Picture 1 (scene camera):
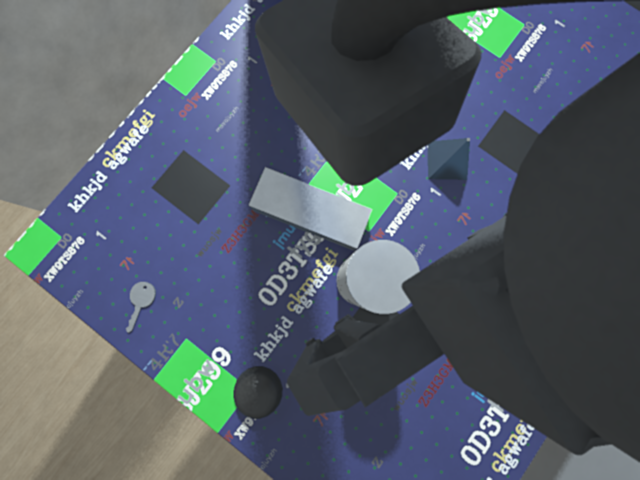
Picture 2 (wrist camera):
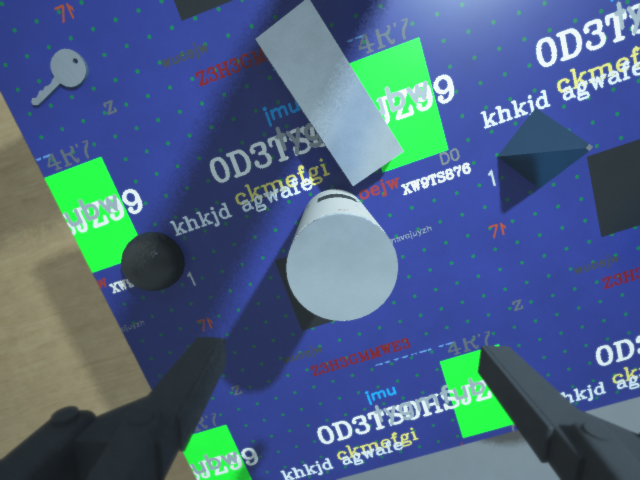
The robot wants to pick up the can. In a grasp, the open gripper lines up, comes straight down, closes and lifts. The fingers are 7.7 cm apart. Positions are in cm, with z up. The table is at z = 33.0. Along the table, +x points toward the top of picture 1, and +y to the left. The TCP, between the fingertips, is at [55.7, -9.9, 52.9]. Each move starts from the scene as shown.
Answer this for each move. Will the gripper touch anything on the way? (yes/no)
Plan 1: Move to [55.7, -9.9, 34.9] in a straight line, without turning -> yes
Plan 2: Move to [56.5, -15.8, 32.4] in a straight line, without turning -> yes
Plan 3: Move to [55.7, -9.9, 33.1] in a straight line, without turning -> yes
